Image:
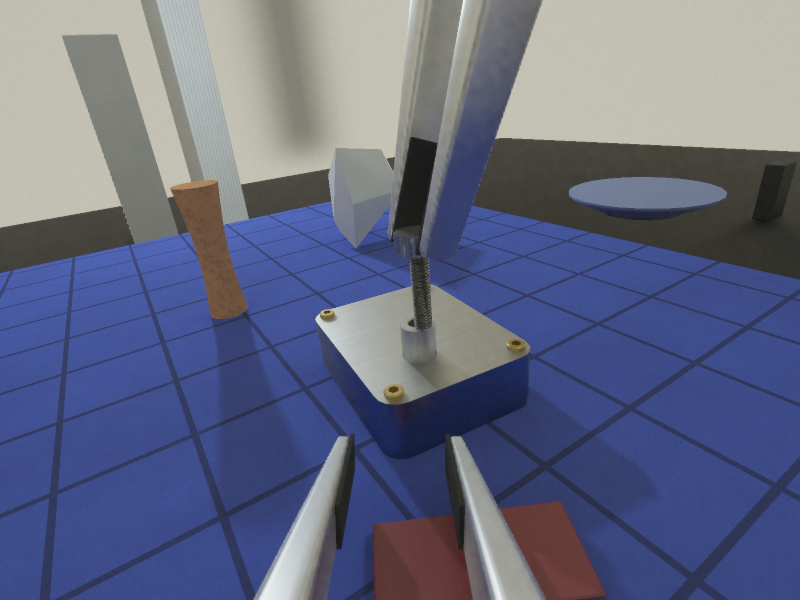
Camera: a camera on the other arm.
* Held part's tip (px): [423, 326]
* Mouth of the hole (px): [417, 322]
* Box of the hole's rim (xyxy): [407, 317, 426, 326]
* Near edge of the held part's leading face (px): [423, 330]
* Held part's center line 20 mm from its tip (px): [419, 268]
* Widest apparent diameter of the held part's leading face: 18 px
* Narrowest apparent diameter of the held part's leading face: 8 px
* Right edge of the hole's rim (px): [426, 321]
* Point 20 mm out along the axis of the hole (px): [412, 265]
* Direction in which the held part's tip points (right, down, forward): [0.08, 0.91, 0.40]

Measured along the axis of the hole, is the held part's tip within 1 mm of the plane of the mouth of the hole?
Yes
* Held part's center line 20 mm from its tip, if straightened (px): [419, 269]
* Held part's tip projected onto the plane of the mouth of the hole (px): [423, 327]

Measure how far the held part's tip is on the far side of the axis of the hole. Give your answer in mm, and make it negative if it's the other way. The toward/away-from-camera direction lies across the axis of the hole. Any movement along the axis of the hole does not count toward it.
-4
